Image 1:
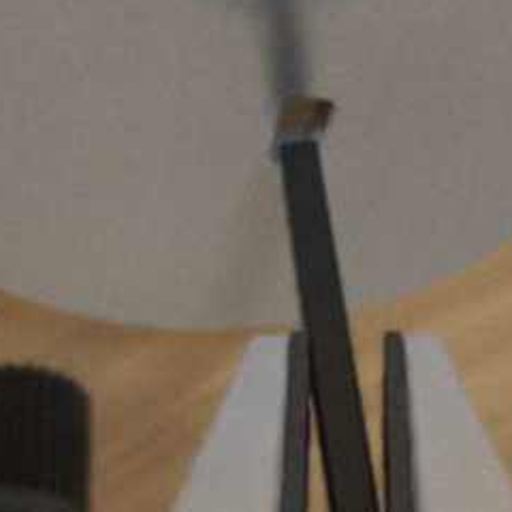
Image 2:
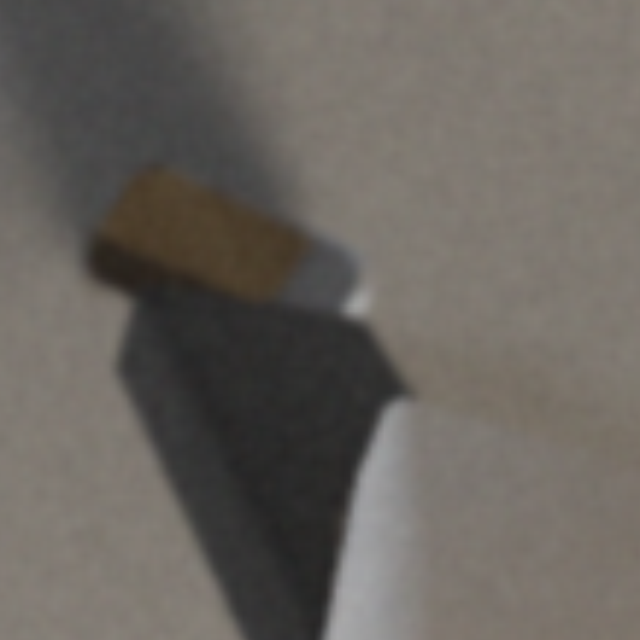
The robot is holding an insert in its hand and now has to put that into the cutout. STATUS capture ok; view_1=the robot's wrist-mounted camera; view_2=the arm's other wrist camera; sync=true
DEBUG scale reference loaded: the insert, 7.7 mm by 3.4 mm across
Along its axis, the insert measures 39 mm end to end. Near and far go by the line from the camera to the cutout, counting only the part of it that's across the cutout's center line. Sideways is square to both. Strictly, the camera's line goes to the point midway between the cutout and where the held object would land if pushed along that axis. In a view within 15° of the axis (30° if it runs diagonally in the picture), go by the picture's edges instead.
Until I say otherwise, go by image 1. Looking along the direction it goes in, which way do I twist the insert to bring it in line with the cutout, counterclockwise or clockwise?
Twist it 14.6° clockwise.

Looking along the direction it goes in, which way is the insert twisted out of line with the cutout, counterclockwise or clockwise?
It's twisted 14.6° counterclockwise out of line.

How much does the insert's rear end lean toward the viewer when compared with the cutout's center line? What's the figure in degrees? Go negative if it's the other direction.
-1.3

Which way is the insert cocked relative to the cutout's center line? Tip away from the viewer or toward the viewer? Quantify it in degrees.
Toward, 1.3°

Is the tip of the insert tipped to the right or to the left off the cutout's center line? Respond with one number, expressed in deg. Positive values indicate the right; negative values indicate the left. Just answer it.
-1.0

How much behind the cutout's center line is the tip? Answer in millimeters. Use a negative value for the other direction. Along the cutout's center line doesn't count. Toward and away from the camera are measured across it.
-0.4

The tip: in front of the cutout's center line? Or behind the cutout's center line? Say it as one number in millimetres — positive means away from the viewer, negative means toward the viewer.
-0.4

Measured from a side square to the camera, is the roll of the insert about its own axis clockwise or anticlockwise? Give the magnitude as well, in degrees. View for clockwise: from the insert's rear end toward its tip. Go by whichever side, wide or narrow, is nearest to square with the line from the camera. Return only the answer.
Clockwise, 3.6°

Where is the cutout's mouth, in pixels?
[300, 135]

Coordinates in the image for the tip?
[299, 167]

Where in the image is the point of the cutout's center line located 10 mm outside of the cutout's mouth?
[312, 222]

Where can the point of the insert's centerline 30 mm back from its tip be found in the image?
[348, 482]

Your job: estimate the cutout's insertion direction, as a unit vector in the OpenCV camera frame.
[-0.12, -0.80, 0.59]

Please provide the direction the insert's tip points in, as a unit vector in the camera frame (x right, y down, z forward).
[-0.14, -0.81, 0.57]

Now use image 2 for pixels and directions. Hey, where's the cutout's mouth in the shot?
[228, 274]

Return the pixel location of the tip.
[240, 342]

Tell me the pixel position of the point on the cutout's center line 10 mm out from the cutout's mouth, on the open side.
[301, 419]

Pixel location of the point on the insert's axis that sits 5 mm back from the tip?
[280, 415]

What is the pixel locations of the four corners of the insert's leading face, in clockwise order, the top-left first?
[145, 290], [353, 322], [331, 392], [124, 362]

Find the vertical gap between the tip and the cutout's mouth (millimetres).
4.1 mm

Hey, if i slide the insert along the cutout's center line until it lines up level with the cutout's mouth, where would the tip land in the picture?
[212, 286]

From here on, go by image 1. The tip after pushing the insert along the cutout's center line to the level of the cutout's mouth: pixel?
[294, 133]

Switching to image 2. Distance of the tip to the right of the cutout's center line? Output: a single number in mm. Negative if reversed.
-0.6

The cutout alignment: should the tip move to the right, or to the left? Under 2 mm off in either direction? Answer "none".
none
